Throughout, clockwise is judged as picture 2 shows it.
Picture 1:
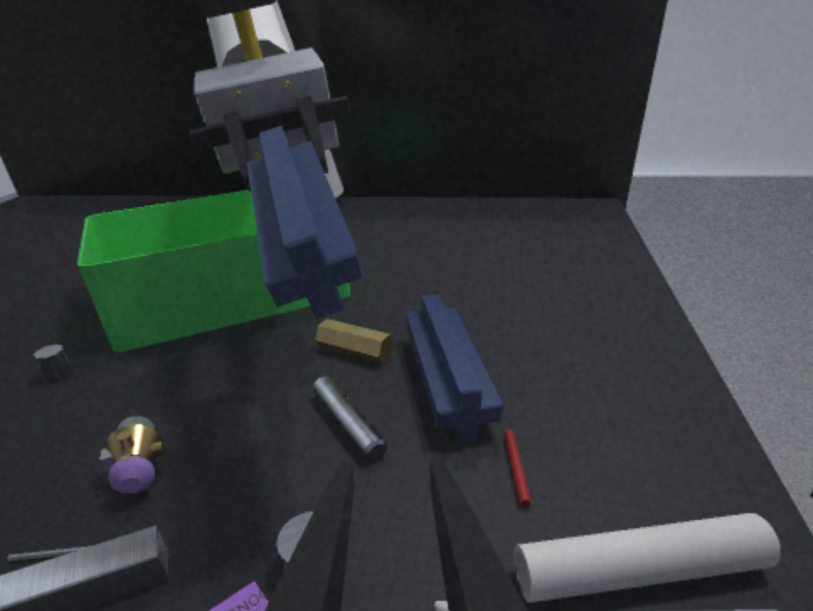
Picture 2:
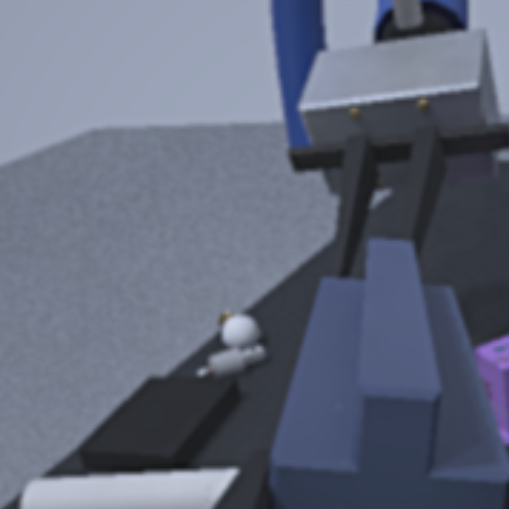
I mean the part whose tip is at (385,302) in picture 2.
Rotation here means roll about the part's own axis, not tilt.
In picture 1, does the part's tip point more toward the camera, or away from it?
toward

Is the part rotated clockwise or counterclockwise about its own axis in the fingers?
clockwise
